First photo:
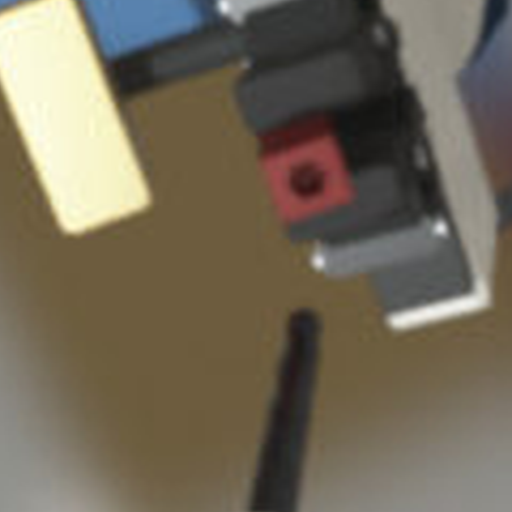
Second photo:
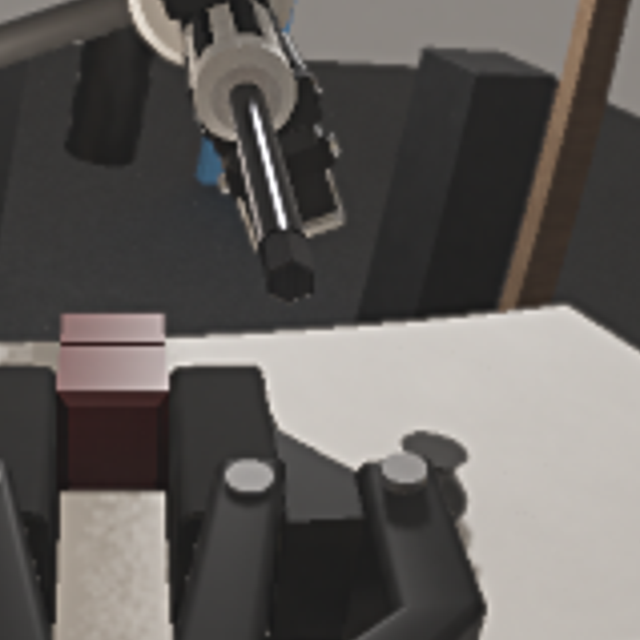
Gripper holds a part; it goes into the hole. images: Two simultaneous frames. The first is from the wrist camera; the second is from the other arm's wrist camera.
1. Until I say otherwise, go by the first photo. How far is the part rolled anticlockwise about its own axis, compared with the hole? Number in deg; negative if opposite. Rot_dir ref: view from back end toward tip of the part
1
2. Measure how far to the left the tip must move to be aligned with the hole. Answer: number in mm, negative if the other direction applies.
-4.7
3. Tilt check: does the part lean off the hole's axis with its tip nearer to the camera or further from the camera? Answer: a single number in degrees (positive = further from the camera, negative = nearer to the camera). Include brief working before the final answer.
Tip at (304, 322)
50 mm back along its center line: (277, 480)
If it were straight, that would be at (324, 459)
The difference has a component of 14.0 px further from the camera
At about 6.33 px/mm, that's 14.0 / 6.33 = 2.2 mm
Its back end leans asin(2.2 / 50) = 3° that way, so its tip points nearer to the camera
Answer: -3
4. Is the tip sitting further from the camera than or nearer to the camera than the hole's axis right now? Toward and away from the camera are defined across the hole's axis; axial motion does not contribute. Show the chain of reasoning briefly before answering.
The first photo: tip at (304, 322), hole at (307, 180)
The second photo: tip at (291, 283), hole at (112, 360)
Let g be the gap along the axis, d the offset away from the first photo's camera, and s the offset to the right in the first photo
s ≈ -4.7 mm
In the first photo it looks 24.0 mm out along the axis: 0.28 g + 0.96 d + 0.04 s = 24.0
In the second photo it looks 9.6 mm out along the axis: 0.41 g + 0.16 d - 0.9 s = 9.6
Solving: g = 3.7 mm, d = 24.1 mm
Answer: Further
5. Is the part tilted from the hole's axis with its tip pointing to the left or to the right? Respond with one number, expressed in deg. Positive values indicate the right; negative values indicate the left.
8
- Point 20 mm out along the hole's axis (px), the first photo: (314, 215)
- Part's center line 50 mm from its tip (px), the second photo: (256, 140)
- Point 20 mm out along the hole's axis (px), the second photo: (112, 304)
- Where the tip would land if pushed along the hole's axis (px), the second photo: (296, 294)
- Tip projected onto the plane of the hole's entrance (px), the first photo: (303, 314)
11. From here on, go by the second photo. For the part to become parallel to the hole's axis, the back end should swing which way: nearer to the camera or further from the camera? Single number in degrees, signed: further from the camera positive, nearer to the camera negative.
8
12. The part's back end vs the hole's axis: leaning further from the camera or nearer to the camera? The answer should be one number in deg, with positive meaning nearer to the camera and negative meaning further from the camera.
8
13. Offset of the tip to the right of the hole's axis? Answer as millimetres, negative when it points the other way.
24.1
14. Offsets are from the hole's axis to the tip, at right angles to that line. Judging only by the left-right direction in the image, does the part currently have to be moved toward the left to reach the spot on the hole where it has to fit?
Yes
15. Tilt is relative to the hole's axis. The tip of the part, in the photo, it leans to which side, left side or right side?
left
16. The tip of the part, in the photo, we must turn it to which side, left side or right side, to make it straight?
right
